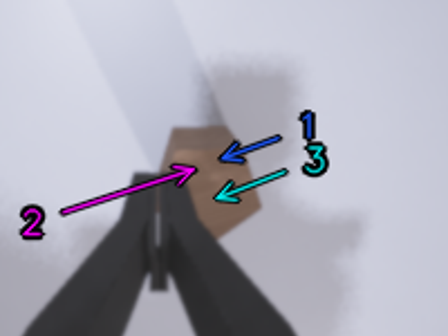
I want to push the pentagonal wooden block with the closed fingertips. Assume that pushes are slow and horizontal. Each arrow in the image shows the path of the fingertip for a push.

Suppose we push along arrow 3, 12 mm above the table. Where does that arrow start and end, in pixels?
From (284, 171) to (217, 198)

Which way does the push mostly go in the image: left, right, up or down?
left

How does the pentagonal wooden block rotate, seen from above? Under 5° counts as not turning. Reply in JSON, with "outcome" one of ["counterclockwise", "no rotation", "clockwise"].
{"outcome": "clockwise"}
